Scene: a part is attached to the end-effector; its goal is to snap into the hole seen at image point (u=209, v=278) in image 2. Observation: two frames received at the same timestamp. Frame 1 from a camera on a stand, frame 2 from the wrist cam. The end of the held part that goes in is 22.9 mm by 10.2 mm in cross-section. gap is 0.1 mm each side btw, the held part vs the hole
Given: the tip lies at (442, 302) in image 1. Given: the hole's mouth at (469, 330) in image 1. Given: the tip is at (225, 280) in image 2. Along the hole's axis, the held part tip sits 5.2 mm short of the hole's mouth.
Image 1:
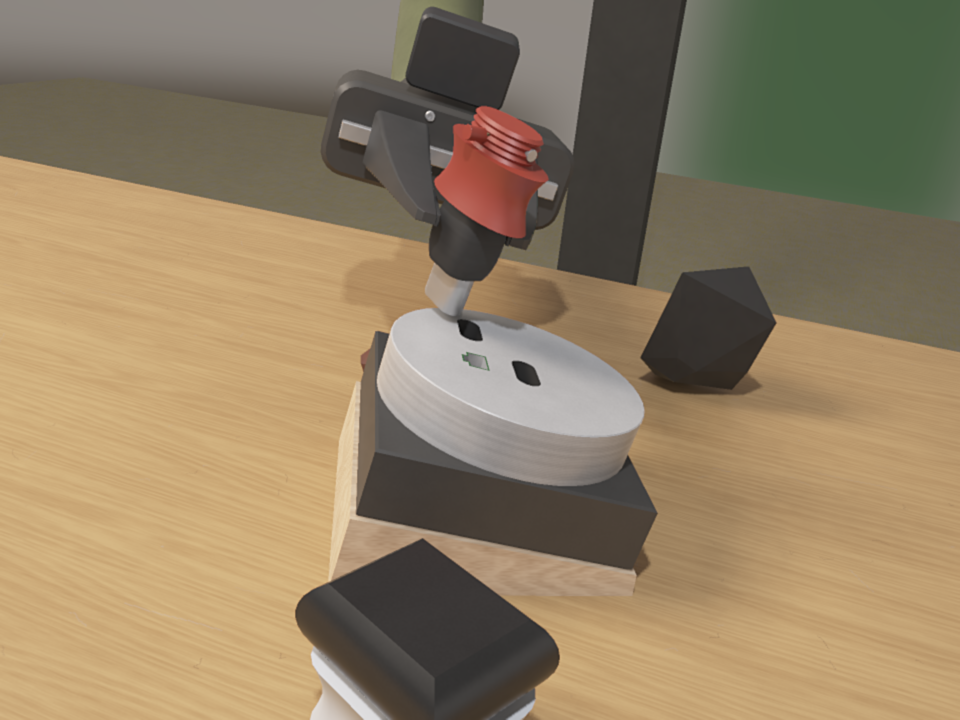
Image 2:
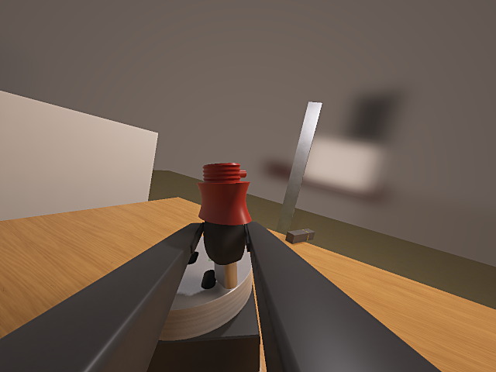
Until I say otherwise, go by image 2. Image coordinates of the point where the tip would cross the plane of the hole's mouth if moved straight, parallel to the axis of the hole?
(225, 287)
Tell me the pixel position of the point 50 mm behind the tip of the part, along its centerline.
(222, 211)
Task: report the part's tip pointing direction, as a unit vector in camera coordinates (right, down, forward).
[0.04, 1.00, 0.05]
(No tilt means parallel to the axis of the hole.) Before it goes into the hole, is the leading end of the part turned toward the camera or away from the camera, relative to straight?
toward
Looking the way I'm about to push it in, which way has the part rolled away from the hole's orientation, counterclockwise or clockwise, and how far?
Counterclockwise, 31°.
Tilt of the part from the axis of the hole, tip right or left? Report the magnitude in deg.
right, 1°
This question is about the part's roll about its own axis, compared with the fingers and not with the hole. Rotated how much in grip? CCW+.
+30°
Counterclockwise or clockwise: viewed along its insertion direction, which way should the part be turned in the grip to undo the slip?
It should be turned clockwise in the grip.
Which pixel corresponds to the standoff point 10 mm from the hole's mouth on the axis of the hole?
(209, 266)
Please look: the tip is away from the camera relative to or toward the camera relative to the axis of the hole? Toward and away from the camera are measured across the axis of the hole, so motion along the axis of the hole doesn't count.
toward
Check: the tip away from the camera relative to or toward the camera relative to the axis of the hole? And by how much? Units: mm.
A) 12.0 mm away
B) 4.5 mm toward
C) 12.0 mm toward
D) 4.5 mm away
C
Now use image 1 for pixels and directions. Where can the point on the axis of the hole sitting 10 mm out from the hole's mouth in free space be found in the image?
(476, 309)
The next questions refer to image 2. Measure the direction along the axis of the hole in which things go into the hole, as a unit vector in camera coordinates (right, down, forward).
[0.00, 0.99, 0.15]
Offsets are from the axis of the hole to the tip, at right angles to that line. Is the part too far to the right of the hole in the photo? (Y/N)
Y
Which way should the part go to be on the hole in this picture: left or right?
left
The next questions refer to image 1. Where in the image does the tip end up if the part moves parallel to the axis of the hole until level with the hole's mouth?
(439, 313)
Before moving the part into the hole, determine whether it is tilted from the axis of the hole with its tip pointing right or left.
left
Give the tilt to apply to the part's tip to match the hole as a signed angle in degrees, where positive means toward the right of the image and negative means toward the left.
+3°
